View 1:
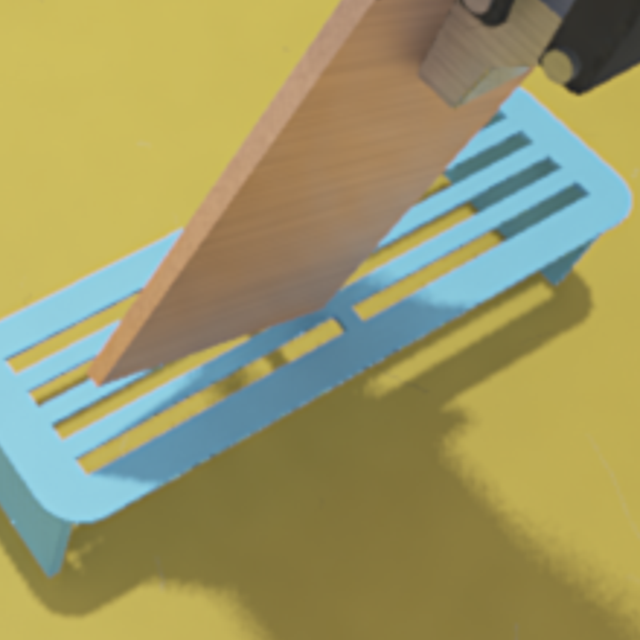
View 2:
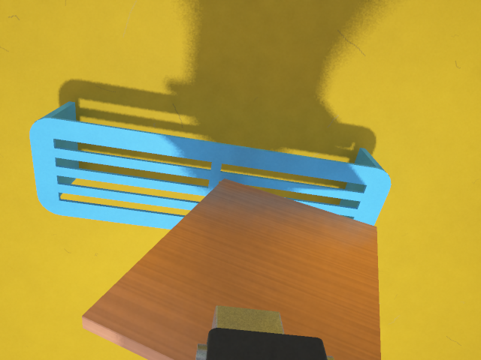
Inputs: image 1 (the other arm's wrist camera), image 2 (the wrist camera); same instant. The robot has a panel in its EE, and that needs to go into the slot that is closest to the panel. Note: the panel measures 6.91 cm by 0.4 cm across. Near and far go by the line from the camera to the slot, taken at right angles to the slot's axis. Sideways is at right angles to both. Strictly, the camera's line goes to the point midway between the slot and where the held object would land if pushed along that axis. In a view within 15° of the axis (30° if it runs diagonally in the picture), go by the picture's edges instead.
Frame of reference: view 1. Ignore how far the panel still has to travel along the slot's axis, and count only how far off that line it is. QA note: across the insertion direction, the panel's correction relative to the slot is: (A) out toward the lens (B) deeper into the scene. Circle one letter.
B
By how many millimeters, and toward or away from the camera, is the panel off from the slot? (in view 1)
1.5 mm toward the camera.
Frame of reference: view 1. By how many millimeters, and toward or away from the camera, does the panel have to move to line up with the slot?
1.5 mm away from the camera.
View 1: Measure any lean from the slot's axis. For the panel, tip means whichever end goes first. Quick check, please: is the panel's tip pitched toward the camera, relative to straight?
Yes
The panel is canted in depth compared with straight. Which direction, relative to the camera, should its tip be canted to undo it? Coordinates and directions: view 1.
Away from the camera
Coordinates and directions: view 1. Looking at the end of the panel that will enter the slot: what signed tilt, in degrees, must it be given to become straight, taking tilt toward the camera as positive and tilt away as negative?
-17°
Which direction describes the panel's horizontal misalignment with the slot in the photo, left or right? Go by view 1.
Right
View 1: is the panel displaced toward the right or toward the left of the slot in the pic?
toward the right
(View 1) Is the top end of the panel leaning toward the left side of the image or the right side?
Right side
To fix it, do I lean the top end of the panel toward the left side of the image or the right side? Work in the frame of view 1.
Left side
